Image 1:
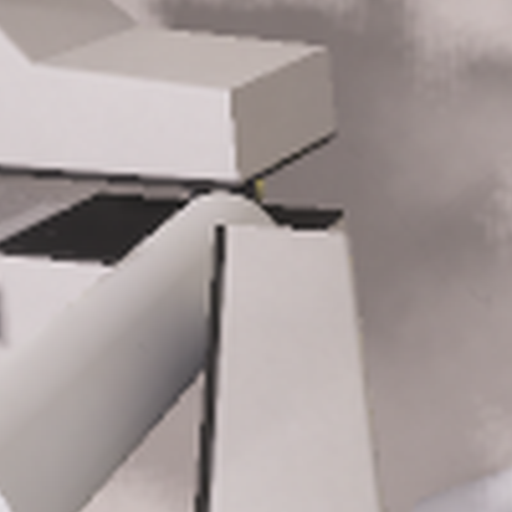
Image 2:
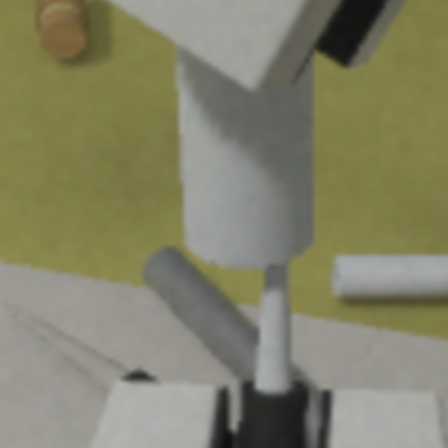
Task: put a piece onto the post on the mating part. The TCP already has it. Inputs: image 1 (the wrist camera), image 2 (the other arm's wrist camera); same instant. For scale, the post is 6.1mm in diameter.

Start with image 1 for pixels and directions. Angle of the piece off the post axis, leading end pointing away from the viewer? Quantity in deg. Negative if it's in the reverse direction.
-2

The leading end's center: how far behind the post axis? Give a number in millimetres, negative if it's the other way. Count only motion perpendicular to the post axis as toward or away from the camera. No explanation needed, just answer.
-2.4

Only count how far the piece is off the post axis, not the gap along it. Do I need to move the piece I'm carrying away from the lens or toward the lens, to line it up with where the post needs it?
I need to move it away from the lens.

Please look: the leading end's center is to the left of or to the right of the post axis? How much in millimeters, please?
0.5 mm right

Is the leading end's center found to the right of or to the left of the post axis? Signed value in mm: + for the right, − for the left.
0.5

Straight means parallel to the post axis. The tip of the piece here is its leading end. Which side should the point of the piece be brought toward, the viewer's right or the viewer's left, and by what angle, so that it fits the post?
The viewer's left, 17°

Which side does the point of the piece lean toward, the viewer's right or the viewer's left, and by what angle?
The viewer's right, 17°
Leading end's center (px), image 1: (227,250)
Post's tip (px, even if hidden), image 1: (220,271)
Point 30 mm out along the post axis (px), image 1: (211,409)
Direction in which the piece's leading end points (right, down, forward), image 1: [0.32, -0.11, 0.94]
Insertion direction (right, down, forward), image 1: [0.03, -0.10, 0.99]
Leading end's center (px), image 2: (250,239)
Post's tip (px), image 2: (277,262)
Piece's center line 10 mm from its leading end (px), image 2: (247,125)
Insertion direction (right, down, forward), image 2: [-0.03, 0.99, 0.11]
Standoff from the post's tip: 1.6 mm
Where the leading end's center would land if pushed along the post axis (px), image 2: (250,259)
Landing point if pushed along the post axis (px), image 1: (228,245)

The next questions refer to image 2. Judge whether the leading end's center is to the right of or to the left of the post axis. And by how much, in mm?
2.2 mm left

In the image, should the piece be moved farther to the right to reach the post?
Yes

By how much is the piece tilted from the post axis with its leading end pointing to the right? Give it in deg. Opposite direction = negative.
2
